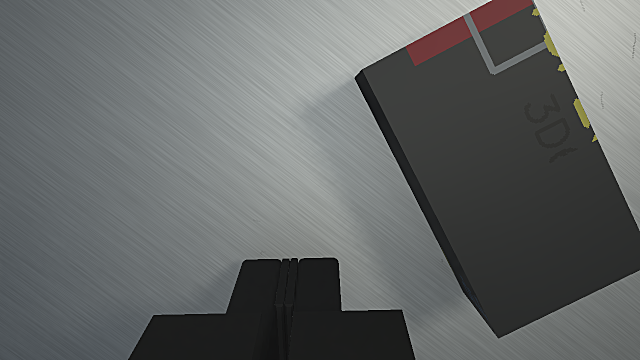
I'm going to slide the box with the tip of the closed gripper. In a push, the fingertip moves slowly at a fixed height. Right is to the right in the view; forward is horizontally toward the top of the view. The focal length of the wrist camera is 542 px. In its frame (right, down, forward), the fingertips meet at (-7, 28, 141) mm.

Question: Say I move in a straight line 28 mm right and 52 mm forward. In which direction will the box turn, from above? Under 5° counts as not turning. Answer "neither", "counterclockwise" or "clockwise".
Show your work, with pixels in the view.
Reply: The push goes from (291, 287) to (403, 85).
In the view, it goes mostly up.
The center of mass is at (489, 161). Projected to the push's height, it's at (478, 157).
The push's line passes left of the center of mass.
Pushing up, left of the center of mass, turns it clockwise.
Answer: clockwise

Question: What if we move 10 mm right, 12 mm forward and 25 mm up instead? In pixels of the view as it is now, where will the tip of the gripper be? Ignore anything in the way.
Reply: (328, 269)

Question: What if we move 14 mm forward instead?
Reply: (291, 233)
